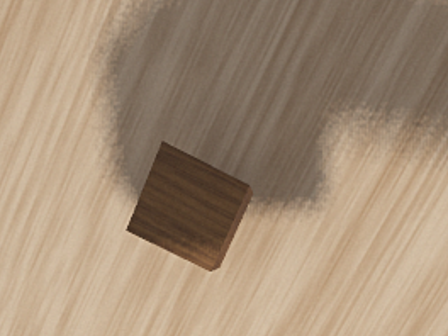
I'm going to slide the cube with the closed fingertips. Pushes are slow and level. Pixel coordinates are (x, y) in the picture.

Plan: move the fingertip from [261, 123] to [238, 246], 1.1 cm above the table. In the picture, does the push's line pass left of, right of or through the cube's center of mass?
Right of it

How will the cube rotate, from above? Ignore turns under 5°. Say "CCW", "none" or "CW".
CW
